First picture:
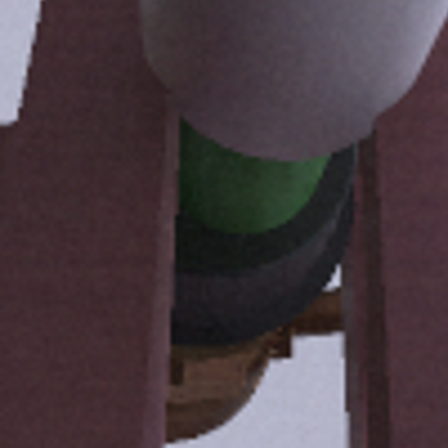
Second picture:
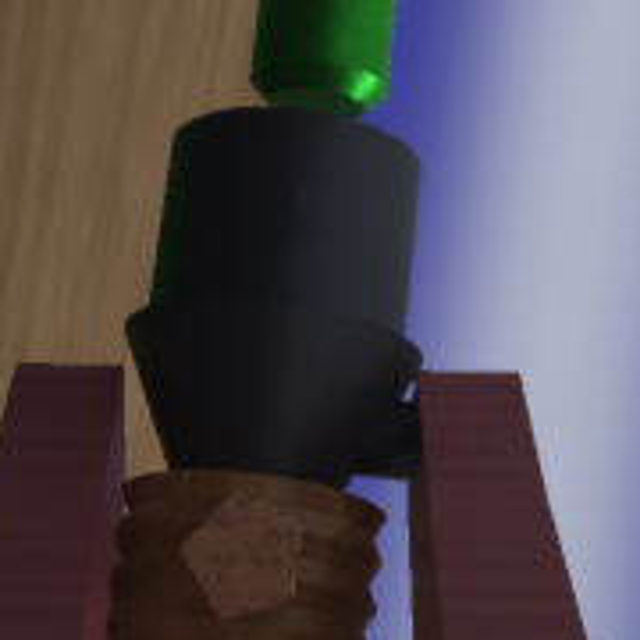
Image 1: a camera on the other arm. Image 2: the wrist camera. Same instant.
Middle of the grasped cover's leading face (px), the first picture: (219, 136)
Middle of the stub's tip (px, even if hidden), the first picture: (241, 159)
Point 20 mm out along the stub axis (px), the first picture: (220, 228)
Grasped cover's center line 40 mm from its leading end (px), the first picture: (178, 284)
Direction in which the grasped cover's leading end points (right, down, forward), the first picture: [0.13, -0.42, -0.90]
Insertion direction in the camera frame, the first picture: [0.12, -0.39, -0.92]
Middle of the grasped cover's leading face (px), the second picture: (297, 154)
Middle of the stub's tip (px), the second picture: (316, 106)
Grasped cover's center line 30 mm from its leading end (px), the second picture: (244, 584)
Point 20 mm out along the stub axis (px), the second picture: (287, 388)
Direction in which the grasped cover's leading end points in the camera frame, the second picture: [0.10, -0.93, 0.36]
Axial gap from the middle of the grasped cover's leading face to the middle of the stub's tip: 0.0029 m
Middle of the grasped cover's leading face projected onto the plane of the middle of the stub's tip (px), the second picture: (301, 115)
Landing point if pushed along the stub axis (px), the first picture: (222, 125)
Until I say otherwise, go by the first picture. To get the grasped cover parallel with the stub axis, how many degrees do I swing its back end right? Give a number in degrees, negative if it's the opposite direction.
1
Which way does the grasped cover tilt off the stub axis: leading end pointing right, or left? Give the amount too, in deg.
Right, 1°
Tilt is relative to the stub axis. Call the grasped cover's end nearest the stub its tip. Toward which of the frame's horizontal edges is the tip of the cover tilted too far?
Toward the top edge
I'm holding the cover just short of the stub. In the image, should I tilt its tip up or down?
Down
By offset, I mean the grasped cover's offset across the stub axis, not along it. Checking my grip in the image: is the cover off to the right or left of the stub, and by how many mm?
Left, 1.2 mm
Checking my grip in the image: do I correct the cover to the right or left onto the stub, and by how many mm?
Right, 1.2 mm
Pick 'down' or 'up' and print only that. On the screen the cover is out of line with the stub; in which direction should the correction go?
down
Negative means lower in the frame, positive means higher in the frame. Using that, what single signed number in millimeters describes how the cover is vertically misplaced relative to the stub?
+2.1 mm
